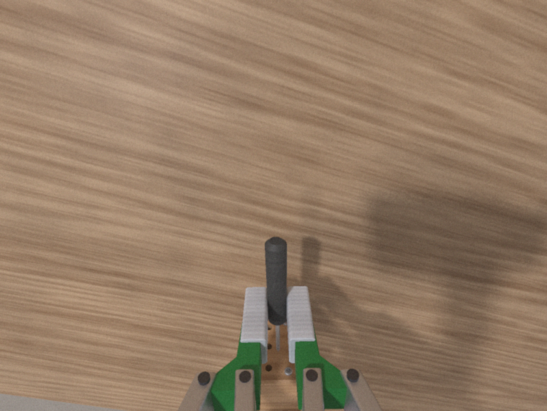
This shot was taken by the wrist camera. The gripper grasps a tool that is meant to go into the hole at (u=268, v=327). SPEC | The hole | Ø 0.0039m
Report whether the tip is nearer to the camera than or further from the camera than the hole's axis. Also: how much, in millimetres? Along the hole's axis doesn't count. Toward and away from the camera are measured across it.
nearer, 16.5 mm
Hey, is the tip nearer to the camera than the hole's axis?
yes
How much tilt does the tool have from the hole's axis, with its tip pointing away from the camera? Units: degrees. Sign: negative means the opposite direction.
0
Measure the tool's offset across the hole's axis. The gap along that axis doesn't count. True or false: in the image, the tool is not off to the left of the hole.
True
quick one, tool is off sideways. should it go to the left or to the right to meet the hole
to the left
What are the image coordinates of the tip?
[278, 351]
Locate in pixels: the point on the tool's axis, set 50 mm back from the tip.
[276, 289]
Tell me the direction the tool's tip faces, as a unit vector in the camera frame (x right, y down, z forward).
[0.02, 0.84, 0.54]
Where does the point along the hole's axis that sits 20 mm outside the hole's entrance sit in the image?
[268, 305]
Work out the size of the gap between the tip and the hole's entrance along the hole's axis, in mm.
0.2 mm
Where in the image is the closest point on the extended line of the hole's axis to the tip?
[268, 327]
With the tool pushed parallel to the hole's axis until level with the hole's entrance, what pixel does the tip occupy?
[278, 351]
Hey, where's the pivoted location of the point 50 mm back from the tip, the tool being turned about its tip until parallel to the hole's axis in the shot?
[276, 289]
